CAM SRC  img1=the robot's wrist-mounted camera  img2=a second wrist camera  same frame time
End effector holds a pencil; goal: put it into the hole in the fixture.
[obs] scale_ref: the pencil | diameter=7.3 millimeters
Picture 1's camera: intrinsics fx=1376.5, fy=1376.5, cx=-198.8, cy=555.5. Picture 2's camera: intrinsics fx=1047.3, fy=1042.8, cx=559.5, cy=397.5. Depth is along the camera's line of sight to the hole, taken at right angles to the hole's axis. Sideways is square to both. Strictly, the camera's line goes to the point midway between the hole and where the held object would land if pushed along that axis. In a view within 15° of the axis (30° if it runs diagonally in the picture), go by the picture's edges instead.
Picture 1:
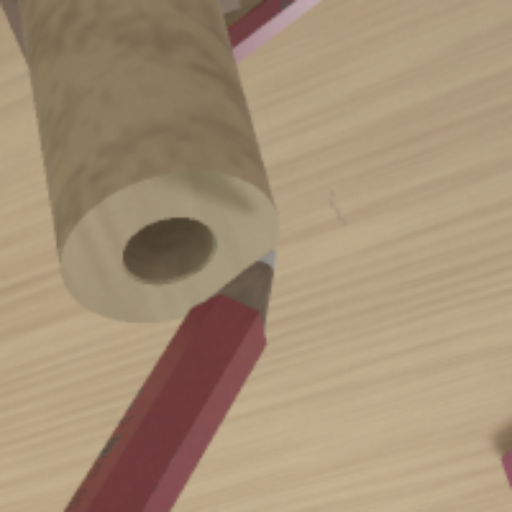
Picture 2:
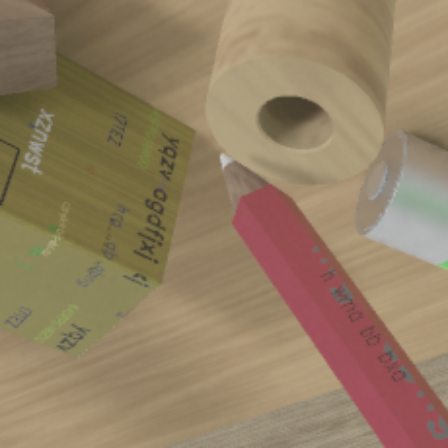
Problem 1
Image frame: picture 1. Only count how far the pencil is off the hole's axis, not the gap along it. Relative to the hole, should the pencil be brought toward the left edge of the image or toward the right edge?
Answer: It should be brought toward the left edge.

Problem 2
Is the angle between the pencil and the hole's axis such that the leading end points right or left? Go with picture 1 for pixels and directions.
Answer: Right
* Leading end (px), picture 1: (272, 253)
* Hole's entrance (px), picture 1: (168, 252)
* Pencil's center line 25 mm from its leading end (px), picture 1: (157, 443)
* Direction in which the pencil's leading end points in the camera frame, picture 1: [0.53, -0.73, 0.43]
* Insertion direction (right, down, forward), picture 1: [-0.02, -0.86, 0.52]
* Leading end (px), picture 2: (223, 155)
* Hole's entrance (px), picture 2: (295, 125)
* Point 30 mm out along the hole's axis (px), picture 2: (262, 340)
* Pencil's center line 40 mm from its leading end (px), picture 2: (395, 398)
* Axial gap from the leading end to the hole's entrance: 2.5 mm
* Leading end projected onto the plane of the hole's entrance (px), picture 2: (226, 140)
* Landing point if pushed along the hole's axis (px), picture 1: (267, 233)
